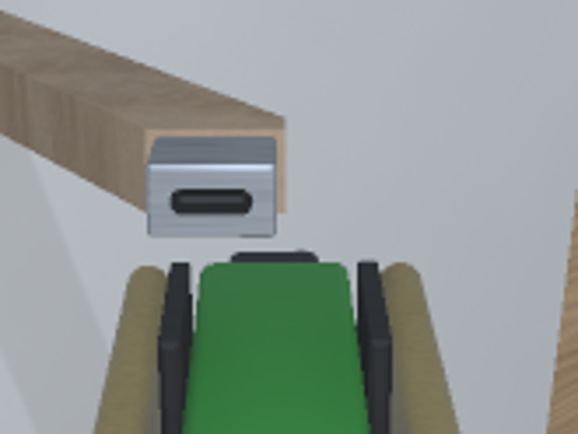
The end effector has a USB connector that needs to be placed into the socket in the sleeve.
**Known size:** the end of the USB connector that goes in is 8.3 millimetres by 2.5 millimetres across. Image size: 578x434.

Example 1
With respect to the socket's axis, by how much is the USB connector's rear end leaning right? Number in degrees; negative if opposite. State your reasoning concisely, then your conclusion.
Leading end at (273, 263)
30 mm back along its center line: (275, 417)
If it were straight, that would be at (270, 406)
The difference has a component of 6.1 px right
At about 13.84 px/mm, that's 6.1 / 13.84 = 0.4 mm
Its rear end leans asin(0.4 / 30) = 1° that way, so its leading end points left
So: +1
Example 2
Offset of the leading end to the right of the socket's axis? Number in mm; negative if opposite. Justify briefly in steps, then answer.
Leading end at (273, 263), socket at (211, 202)
Gap along the axis ≈ 21.7 mm
Pushed straight in, it lands at (275, 192)
Its miss has a component of 63.2 px right
Scale that way ≈ 9.53 px/mm
Offset = 63.2 / 9.53 = 6.6 mm
So: +6.6
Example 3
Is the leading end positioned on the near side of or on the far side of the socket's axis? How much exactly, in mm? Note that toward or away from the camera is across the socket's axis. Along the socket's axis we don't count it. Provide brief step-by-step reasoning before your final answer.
Leading end at (273, 263), socket at (211, 202)
Gap along the axis ≈ 21.7 mm
Pushed straight in, it lands at (275, 192)
Its miss has a component of 15.7 px to the near side
Scale that way ≈ 9.12 px/mm
Offset = 15.7 / 9.12 = 1.7 mm
So: Near side, 1.7 mm
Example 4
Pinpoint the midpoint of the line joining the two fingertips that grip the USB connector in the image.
(275, 364)
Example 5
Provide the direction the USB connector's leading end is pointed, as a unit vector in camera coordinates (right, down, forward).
[0.01, -0.42, 0.91]
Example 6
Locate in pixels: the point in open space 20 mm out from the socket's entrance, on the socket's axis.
(200, 268)
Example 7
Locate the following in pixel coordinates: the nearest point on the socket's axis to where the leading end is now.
(199, 274)
